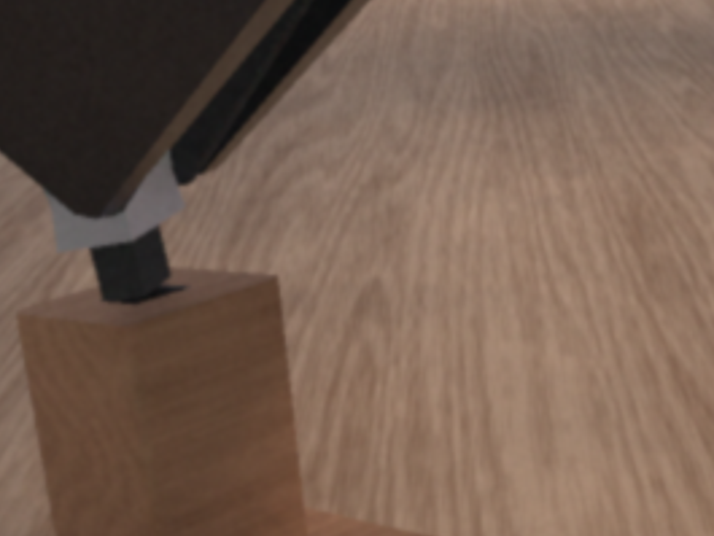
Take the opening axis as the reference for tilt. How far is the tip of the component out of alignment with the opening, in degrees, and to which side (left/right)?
6 degrees, right
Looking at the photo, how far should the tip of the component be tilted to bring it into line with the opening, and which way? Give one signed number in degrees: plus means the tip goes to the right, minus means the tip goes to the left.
-6°
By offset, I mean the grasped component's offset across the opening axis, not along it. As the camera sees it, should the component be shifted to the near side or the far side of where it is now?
the far side
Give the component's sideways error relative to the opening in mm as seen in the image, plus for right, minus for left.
-1 mm
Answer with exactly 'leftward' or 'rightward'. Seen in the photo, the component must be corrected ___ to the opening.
rightward
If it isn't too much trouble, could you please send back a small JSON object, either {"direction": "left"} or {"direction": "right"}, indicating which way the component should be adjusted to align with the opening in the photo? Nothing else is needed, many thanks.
{"direction": "right"}
